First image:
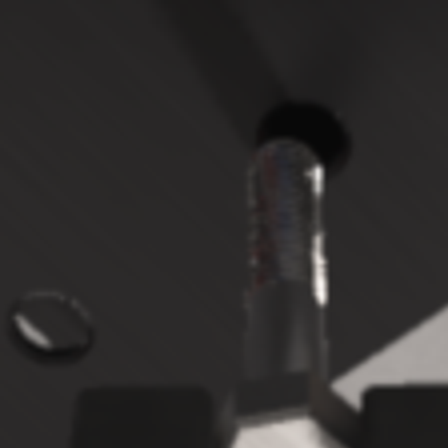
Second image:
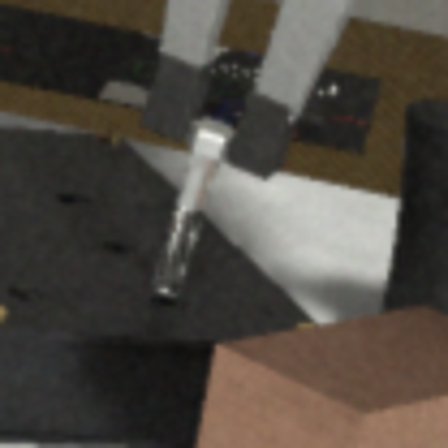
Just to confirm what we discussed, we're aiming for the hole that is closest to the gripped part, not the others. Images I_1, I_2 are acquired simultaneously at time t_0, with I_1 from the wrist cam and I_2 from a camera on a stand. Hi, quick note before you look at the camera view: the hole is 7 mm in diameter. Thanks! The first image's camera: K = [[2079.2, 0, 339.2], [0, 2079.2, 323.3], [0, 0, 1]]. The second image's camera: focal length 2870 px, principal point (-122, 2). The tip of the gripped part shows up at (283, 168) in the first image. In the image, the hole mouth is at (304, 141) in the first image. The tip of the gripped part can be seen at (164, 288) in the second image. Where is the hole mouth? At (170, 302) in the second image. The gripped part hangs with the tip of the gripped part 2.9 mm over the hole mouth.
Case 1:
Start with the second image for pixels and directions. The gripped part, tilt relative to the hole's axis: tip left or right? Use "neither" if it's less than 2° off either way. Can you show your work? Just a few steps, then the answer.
Tip at (164, 288)
30 mm back along its center line: (206, 159)
If it were straight, that would be at (190, 150)
The difference has a component of 17.2 px right
At about 4.95 px/mm, that's 17.2 / 4.95 = 3.5 mm
Its rear end leans asin(3.5 / 30) = 7° that way, so its tip points left
Final answer: left
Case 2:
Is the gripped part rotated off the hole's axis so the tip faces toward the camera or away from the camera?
away
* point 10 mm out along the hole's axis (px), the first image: (288, 204)
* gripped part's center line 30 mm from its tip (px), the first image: (286, 403)
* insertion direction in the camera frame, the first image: [0.11, -0.57, 0.81]
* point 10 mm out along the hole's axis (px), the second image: (178, 256)
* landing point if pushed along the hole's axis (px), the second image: (162, 301)
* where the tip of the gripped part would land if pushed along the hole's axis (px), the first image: (288, 150)
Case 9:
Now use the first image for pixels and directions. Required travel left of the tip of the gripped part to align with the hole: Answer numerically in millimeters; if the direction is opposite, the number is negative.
-1.1
